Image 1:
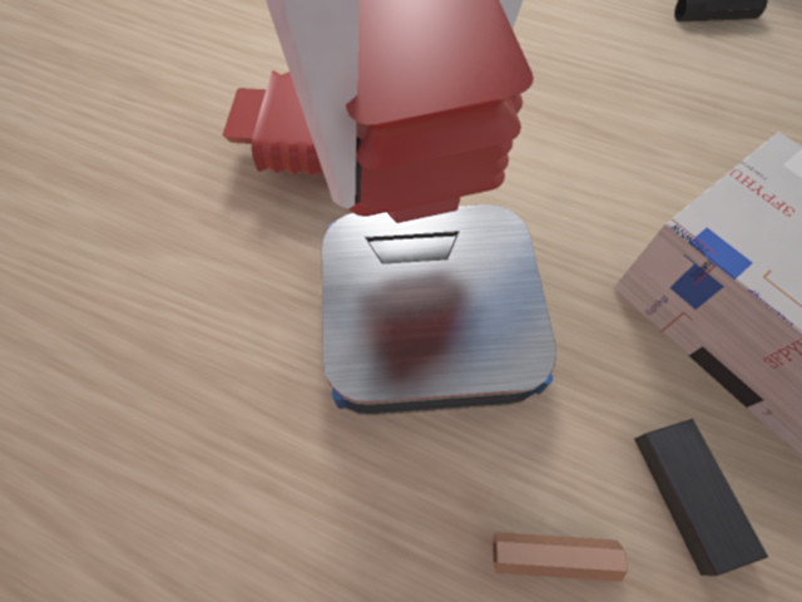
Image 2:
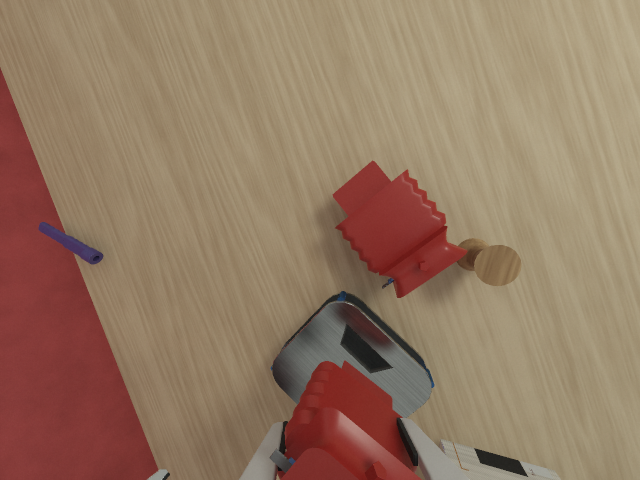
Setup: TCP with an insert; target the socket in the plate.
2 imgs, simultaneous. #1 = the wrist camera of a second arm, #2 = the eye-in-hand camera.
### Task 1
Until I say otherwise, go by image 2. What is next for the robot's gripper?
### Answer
Swing the insert's back end 4° to the right, pivoting on its tip. Twist it 8° clockwise, as seen from its back end. Shift the insert 2.3 mm to the left and 2.4 mm toward the viewer. Then push it straight in.
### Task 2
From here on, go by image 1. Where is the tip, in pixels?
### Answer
(424, 208)
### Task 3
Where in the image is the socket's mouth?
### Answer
(413, 247)
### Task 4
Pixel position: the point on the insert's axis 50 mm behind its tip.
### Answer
(424, 114)
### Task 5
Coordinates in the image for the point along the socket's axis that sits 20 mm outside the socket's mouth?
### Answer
(414, 221)
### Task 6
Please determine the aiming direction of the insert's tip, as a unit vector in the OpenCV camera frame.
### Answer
[0.04, 0.40, 0.92]
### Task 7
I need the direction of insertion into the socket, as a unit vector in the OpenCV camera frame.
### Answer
[-0.01, 0.45, 0.89]
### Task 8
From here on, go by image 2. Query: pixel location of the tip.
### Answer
(363, 382)
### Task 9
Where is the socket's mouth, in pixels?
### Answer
(362, 352)
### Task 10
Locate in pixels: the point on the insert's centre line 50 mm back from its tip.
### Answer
(349, 463)
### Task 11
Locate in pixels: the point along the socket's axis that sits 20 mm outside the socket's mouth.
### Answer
(360, 369)
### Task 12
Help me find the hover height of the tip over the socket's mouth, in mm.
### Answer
28.4 mm
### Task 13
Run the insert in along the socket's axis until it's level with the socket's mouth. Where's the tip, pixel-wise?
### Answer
(365, 356)
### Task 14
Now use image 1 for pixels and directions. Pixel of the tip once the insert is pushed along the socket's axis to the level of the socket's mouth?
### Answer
(421, 248)
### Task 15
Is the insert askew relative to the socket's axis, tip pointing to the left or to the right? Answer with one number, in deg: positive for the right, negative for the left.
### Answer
+2
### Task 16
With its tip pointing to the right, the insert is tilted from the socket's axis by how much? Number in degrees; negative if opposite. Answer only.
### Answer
+2
